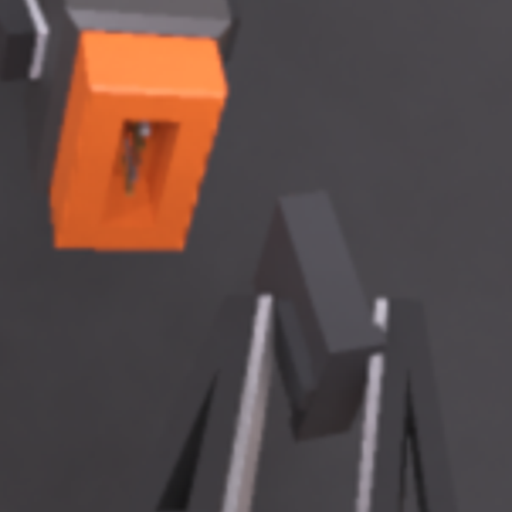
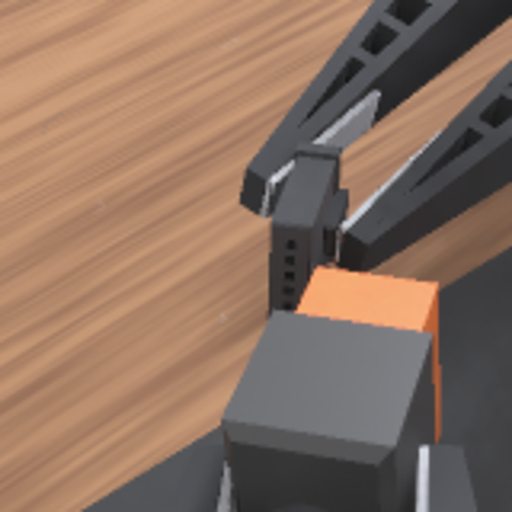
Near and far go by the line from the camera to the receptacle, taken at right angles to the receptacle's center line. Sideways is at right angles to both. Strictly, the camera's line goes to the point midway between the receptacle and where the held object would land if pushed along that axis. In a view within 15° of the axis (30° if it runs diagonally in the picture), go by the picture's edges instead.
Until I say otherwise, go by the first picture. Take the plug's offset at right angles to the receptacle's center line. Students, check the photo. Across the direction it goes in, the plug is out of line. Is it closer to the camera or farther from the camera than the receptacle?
Farther
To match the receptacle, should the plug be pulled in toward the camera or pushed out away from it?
Pulled in
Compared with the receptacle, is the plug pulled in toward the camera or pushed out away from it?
Pushed out
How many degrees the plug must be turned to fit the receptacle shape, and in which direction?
4° clockwise
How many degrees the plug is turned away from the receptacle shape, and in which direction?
4° counterclockwise
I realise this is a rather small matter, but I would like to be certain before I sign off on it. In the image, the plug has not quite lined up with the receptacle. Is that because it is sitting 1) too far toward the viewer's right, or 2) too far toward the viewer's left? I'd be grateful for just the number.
1
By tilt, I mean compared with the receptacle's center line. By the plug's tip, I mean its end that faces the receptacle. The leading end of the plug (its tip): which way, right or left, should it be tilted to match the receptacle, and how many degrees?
Right, 4°
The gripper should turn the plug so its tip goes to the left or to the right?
So the tip goes to the right.
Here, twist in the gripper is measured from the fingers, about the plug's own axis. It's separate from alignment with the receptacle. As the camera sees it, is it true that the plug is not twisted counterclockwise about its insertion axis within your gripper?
Yes
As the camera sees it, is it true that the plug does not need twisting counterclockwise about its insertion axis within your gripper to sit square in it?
No
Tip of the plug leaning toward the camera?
Yes
